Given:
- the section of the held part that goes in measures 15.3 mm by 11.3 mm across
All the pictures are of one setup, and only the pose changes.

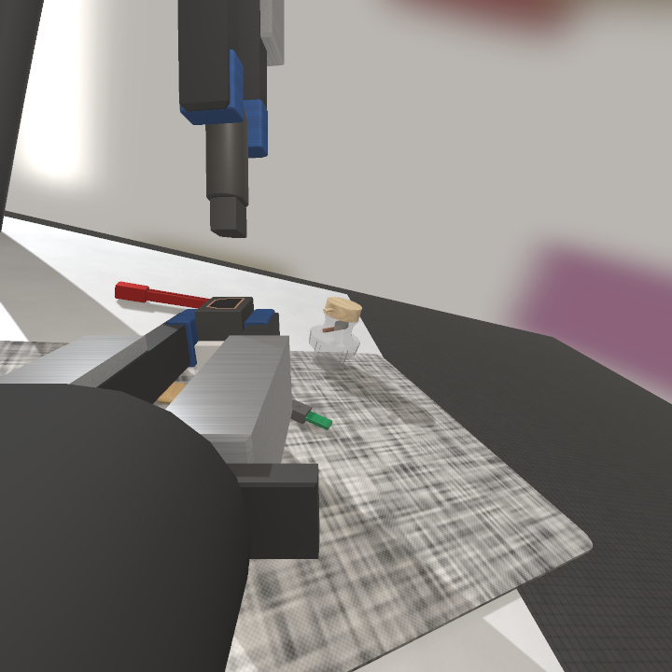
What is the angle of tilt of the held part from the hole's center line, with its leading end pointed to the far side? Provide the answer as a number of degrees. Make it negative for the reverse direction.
-16.5

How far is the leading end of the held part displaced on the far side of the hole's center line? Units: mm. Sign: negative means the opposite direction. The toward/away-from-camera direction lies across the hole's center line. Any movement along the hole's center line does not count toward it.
-2

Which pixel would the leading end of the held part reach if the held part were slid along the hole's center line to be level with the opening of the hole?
(235, 303)

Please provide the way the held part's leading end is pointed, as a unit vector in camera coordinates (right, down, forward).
[-0.01, 1.00, 0.06]

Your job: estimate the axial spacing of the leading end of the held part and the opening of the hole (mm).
30

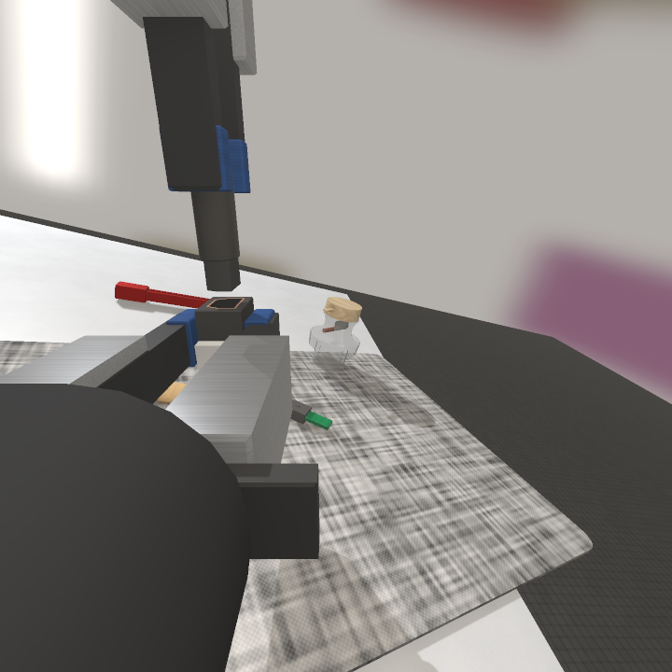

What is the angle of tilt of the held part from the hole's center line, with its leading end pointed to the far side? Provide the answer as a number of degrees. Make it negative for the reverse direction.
0.0

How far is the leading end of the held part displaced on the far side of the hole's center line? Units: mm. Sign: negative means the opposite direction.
0

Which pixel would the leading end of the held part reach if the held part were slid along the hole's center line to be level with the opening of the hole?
(225, 303)

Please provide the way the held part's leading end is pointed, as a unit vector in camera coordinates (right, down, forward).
[0.00, 0.94, 0.35]

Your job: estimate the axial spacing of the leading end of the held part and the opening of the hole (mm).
7

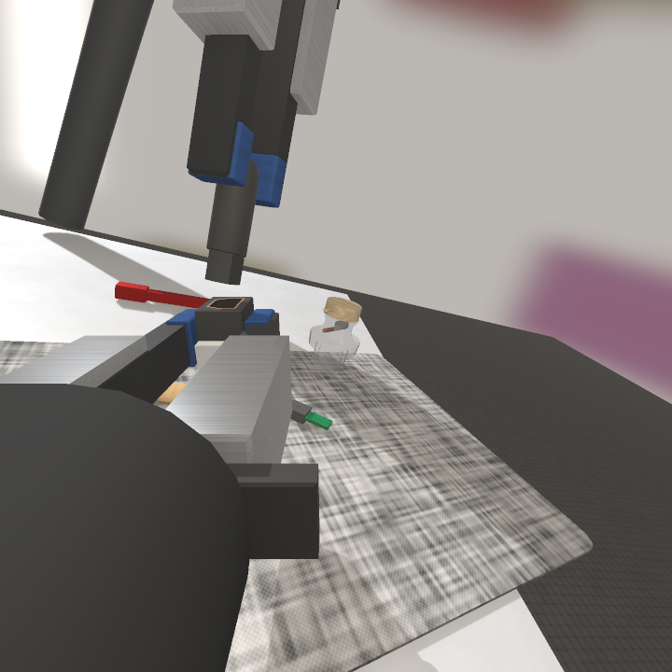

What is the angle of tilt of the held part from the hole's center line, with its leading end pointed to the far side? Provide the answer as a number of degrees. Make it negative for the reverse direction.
-9.2

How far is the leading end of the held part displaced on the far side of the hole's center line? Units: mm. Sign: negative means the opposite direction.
2

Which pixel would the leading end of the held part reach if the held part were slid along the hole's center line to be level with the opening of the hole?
(224, 302)

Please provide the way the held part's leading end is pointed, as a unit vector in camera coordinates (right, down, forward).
[-0.20, 0.97, 0.12]

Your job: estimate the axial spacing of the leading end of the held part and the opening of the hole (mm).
9

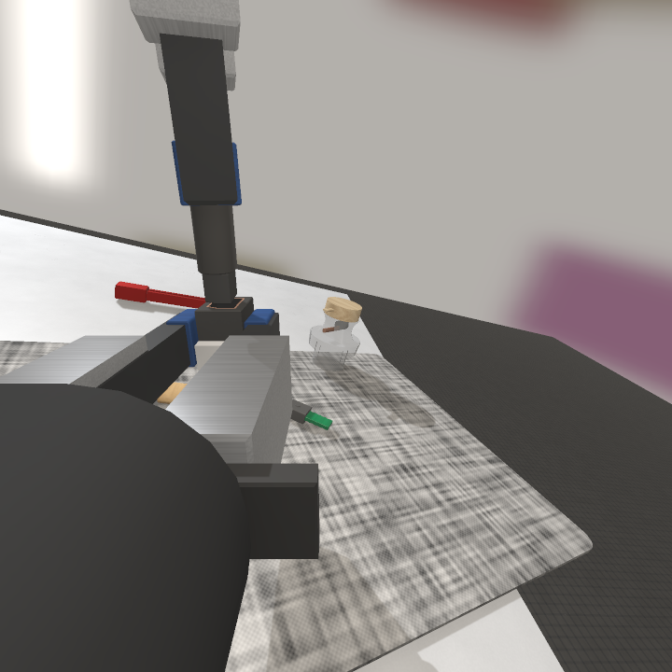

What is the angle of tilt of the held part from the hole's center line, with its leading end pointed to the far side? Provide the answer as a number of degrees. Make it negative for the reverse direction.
1.9

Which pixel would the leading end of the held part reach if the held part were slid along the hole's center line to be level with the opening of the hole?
(221, 303)

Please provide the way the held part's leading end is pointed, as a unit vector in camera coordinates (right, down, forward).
[-0.02, 0.93, 0.38]

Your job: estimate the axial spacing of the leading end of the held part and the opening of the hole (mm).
2
